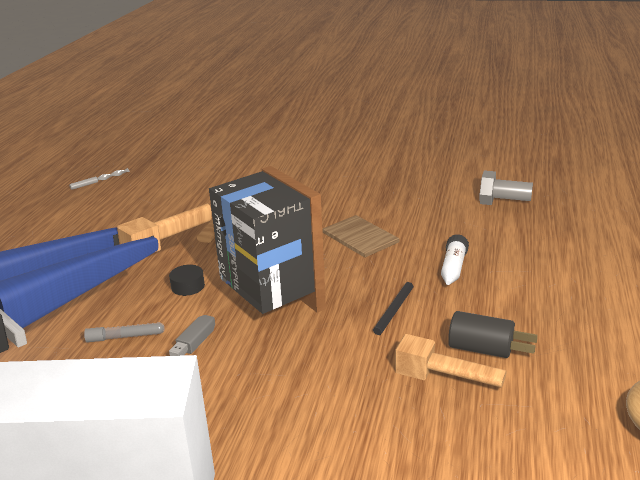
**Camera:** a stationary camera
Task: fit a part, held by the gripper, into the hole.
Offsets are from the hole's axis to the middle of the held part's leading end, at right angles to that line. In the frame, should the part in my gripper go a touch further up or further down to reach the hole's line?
down

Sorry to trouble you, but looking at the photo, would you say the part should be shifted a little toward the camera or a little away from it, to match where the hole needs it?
toward

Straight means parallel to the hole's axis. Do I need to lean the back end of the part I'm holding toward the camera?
No.

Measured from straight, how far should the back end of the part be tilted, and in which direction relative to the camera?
9.4°, away from the camera
